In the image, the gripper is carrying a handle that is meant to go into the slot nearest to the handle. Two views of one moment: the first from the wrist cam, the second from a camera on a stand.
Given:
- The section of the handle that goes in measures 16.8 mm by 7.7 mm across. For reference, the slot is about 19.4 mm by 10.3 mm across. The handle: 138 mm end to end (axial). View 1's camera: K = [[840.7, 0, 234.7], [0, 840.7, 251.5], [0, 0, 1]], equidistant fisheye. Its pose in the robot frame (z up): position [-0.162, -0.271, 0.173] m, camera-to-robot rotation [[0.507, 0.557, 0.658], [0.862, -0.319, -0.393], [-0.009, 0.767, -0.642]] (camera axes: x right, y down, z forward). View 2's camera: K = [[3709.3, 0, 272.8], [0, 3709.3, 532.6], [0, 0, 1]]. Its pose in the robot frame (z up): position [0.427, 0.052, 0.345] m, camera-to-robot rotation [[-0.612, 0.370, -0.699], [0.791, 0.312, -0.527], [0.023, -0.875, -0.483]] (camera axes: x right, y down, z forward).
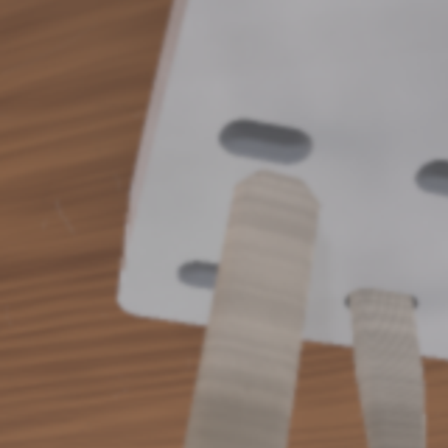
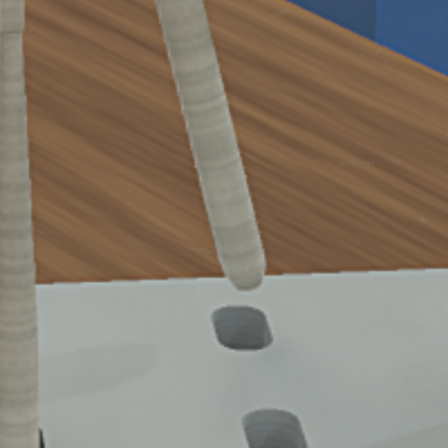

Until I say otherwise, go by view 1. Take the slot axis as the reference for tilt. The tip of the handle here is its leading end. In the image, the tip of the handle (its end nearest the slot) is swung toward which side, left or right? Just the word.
right
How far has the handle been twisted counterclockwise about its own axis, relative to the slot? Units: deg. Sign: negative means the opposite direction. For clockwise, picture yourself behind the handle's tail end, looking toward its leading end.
0.1
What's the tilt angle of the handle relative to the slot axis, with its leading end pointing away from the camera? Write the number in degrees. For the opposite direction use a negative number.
-11.2
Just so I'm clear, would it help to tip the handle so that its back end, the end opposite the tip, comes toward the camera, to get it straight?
Yes
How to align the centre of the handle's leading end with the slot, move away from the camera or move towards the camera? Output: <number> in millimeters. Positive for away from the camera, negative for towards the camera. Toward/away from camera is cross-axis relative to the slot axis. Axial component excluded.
-0.2
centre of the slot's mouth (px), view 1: (266, 142)
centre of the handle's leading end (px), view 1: (280, 180)
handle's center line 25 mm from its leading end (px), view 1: (260, 296)
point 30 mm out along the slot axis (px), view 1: (269, 257)
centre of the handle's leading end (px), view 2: (247, 281)
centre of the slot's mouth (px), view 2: (241, 327)
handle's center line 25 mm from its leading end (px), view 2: (216, 154)
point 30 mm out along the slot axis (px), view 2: (244, 177)
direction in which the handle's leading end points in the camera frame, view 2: [0.22, 0.88, 0.41]
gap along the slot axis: 10.6 mm
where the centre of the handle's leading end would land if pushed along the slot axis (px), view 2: (246, 333)
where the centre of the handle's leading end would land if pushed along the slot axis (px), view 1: (278, 143)
